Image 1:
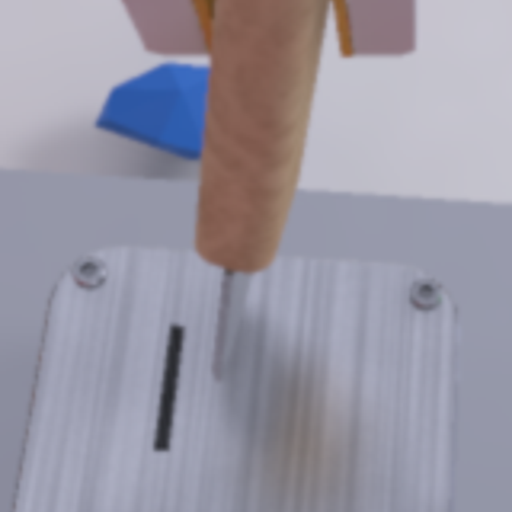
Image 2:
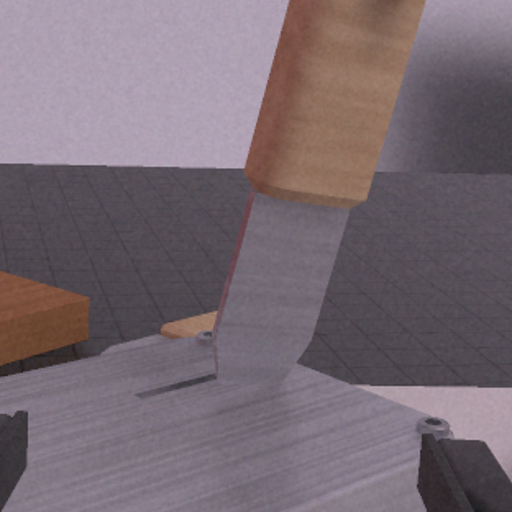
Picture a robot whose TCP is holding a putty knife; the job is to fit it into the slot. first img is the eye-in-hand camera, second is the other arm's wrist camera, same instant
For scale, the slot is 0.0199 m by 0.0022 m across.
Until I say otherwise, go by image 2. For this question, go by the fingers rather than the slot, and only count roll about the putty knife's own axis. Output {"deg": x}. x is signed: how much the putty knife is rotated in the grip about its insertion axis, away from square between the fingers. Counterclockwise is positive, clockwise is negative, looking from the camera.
{"deg": -9.4}
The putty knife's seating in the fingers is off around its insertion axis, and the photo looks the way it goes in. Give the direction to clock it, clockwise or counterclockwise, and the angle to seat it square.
counterclockwise, 9.4°
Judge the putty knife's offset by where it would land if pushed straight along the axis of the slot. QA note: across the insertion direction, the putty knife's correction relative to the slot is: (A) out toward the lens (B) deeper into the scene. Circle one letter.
B
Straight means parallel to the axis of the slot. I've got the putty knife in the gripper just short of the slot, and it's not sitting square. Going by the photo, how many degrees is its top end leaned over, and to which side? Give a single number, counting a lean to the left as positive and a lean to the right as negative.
-11.5°
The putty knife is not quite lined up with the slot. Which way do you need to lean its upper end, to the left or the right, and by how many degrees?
To the left, 11.5°
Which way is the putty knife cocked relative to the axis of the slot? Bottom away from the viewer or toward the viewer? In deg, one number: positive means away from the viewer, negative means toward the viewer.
-0.7
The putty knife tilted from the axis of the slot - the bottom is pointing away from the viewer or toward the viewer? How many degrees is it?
toward, 0.7 degrees
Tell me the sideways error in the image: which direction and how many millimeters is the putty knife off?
Right, 10.2 mm
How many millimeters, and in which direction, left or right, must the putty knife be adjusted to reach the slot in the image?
10.2 mm, left
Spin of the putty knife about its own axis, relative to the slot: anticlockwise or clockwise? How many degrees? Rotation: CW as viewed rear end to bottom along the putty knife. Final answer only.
clockwise, 8.7 degrees
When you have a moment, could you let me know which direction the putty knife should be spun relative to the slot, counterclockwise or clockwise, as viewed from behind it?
Counterclockwise
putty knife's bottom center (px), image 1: [229, 347]
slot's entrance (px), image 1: [169, 387]
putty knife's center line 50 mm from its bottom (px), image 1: [260, 119]
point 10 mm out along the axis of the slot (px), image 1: [161, 358]
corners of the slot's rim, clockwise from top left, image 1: [169, 325], [185, 326], [168, 451], [153, 450]
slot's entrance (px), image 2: [186, 383]
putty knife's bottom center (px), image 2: [249, 383]
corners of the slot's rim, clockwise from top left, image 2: [133, 394], [226, 370], [235, 374], [142, 398]
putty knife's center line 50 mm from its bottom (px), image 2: [337, 75]
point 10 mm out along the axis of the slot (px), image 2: [188, 324]
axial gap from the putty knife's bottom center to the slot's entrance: 1.3 mm
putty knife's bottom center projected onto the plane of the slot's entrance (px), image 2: [249, 390]
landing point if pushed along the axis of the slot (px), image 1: [230, 351]
